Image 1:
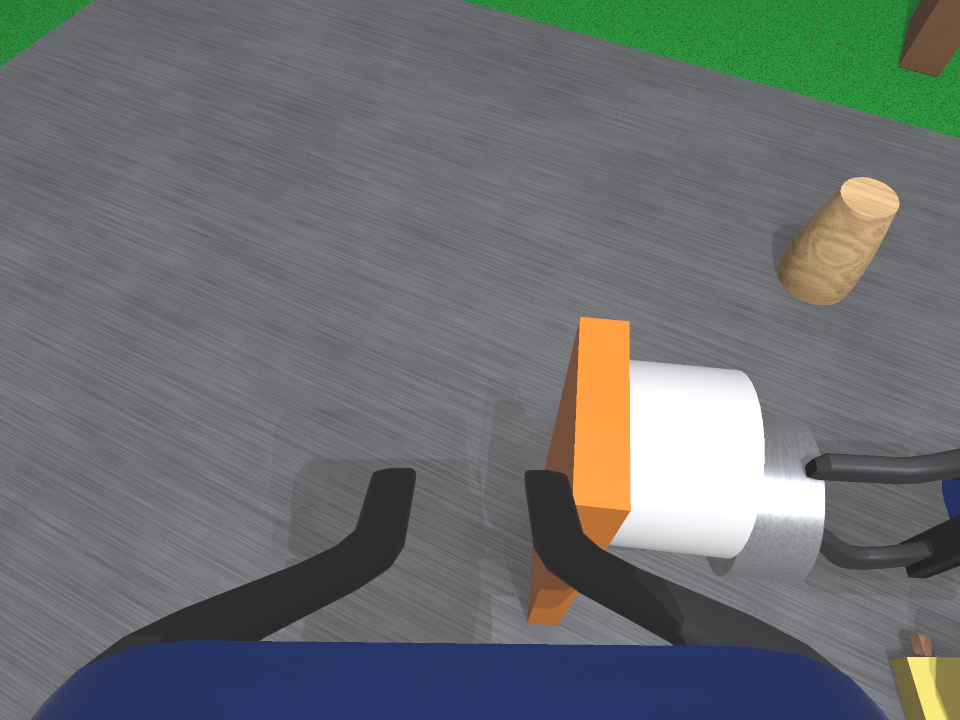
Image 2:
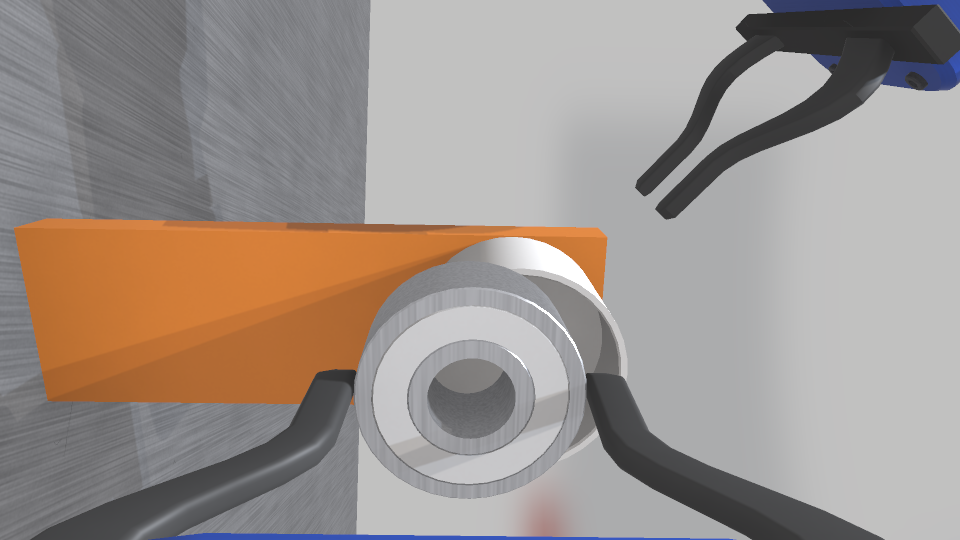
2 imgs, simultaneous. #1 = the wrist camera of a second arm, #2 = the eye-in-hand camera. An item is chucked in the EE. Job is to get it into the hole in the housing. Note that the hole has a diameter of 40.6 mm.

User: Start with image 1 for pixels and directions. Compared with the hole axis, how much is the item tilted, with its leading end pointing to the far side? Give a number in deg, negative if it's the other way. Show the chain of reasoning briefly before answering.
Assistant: Leading end at (719, 492)
10 mm back along its center line: (761, 495)
If it were straight, that would be at (760, 496)
The difference has a component of 0.7 px to the near side
At about 1.62 px/mm, that's 0.7 / 1.62 = 0.4 mm
Its tail end leans asin(0.4 / 10) = 2° that way, so its leading end points to the far side
Answer: 2
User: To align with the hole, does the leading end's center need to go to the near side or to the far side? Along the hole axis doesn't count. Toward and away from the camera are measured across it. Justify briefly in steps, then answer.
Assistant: Image 1: leading end at (719, 492), hole at (727, 462)
Image 2: leading end at (467, 358), hole at (517, 374)
Let g be the gap along the axis, d the offset away from image 1's camera, and s the offset downward in image 1
s ≈ 7.3 mm
In image 1 it looks -1.4 mm out along the axis: 0.95 g - 0.32 d + 0.01 s = -1.4
In image 2 it looks -9.2 mm across the axis (right is positive): -0.98 d - 0.21 s = -9.2
Solving: g = 1.1 mm, d = 7.8 mm
Answer: Near side
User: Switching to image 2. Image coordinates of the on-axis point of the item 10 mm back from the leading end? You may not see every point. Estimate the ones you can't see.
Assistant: (469, 381)
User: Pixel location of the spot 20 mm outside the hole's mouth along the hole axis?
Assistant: (526, 426)
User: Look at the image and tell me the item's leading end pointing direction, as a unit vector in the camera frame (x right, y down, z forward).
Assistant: [-0.06, -0.27, 0.96]
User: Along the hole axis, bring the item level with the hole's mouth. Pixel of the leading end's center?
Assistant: (467, 356)
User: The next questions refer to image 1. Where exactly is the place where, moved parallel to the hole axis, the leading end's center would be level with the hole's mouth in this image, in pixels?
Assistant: (715, 491)
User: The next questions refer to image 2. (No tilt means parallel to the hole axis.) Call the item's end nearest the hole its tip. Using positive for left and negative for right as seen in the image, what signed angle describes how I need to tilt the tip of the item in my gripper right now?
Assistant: -3°
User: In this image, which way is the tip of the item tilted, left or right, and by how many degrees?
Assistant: Left, 3 degrees
